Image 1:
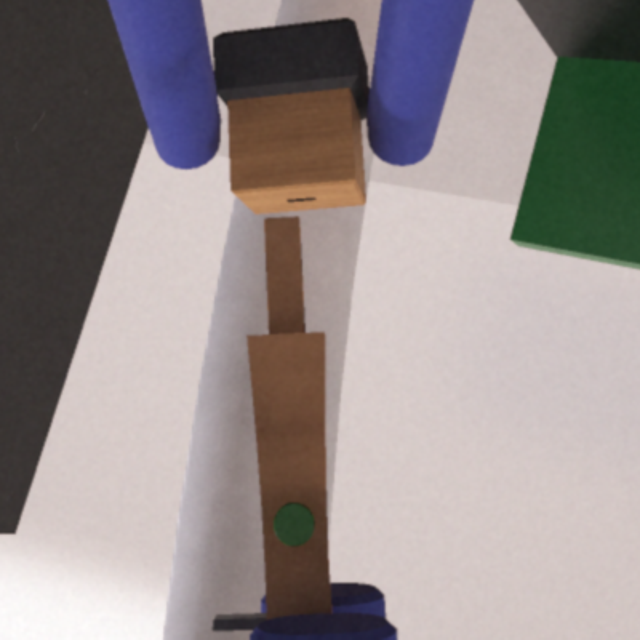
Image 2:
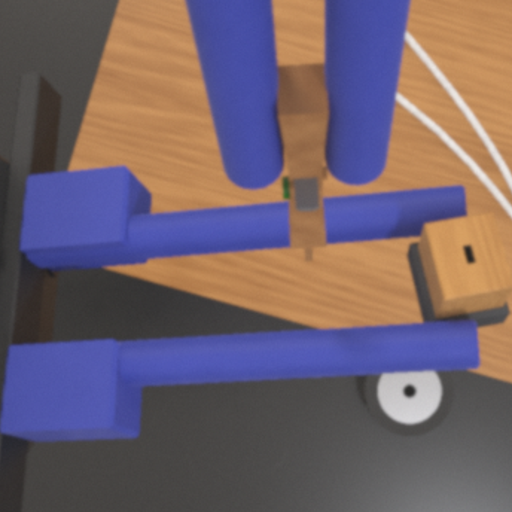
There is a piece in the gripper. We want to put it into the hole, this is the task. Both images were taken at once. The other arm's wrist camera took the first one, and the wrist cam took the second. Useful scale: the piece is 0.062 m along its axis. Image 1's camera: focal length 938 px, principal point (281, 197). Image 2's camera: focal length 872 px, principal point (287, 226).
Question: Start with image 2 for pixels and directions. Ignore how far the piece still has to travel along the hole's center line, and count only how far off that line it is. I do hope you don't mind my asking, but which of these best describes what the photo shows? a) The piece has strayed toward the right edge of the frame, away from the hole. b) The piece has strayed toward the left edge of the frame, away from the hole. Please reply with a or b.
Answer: b
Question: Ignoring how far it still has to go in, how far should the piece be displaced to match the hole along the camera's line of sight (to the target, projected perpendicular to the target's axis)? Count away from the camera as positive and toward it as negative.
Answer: +11 mm
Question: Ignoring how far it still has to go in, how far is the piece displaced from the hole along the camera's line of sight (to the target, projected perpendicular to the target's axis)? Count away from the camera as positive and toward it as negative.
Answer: -11 mm
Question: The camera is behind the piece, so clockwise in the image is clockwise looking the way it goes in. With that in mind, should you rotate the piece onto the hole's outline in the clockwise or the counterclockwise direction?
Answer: Rotate it in the counterclockwise direction.
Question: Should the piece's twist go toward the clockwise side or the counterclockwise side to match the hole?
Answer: counterclockwise
